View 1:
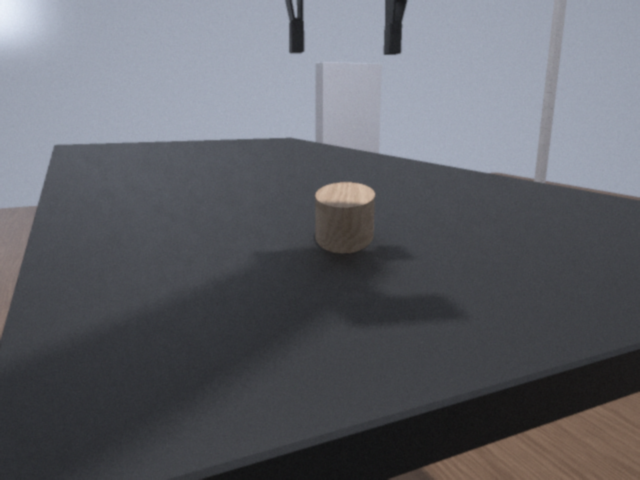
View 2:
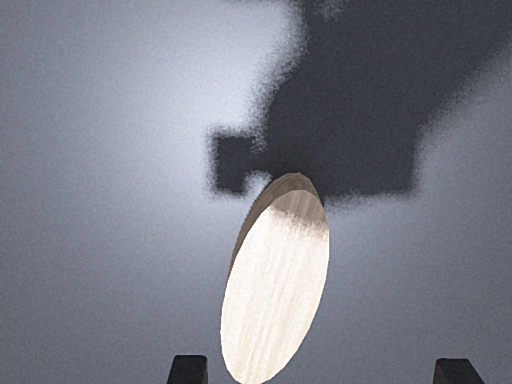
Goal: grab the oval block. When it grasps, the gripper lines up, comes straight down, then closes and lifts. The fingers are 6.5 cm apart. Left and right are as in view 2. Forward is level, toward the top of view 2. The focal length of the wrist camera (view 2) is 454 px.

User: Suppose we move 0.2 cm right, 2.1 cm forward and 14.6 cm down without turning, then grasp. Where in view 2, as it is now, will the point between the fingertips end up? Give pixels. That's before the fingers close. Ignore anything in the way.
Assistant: [294, 181]

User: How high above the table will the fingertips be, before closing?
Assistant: 0.6 cm

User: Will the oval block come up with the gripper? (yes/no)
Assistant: no

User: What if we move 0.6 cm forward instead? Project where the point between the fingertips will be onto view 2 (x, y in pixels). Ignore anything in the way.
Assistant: [320, 364]
